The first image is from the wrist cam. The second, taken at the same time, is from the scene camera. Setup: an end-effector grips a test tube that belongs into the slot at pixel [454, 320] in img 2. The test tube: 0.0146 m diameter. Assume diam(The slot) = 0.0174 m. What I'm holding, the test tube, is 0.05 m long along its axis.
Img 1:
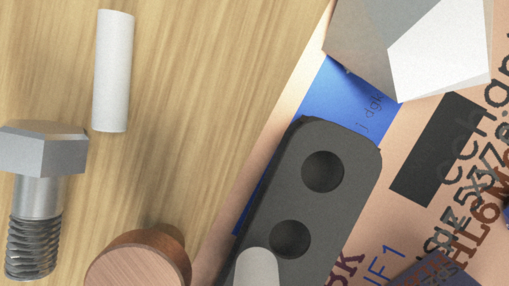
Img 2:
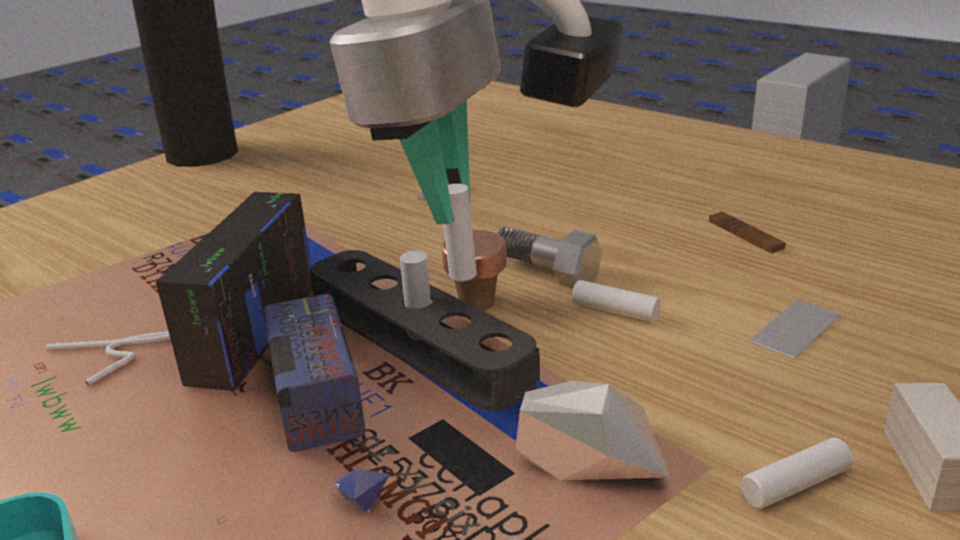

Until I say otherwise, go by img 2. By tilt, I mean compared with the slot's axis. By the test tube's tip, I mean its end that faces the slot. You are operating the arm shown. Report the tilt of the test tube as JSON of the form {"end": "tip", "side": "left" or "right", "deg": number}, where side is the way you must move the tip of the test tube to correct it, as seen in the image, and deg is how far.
{"end": "tip", "side": "left", "deg": 2.5}
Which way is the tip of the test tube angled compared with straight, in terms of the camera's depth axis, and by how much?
Toward the camera, 2.4°
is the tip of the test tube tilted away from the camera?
no
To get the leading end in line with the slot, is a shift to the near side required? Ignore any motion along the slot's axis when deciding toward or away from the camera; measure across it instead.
yes
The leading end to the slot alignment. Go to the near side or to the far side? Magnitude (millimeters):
near side, 12.3 mm
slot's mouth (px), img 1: (289, 239)
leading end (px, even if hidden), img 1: (256, 264)
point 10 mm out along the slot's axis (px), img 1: (292, 251)
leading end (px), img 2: (463, 276)
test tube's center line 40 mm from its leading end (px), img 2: (455, 206)
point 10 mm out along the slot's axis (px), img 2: (453, 304)
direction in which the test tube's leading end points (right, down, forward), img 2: [0.09, 0.89, 0.44]
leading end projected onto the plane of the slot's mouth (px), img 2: (465, 307)
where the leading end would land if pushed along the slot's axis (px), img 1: (256, 239)
